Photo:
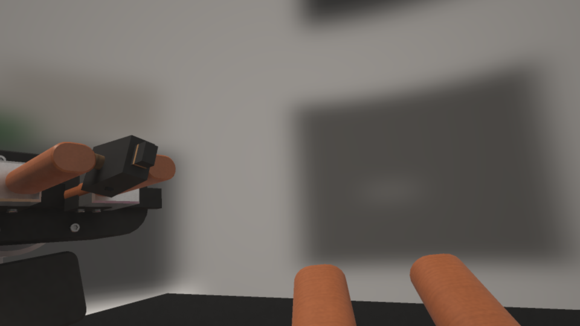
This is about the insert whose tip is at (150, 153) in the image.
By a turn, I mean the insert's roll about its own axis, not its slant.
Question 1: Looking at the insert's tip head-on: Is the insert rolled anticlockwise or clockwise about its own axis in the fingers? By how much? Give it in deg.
Clockwise, 13 degrees
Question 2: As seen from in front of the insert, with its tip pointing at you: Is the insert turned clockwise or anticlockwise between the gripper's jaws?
Clockwise
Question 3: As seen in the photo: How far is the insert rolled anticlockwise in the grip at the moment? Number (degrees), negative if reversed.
-13
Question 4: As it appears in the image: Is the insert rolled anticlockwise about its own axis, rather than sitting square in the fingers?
No
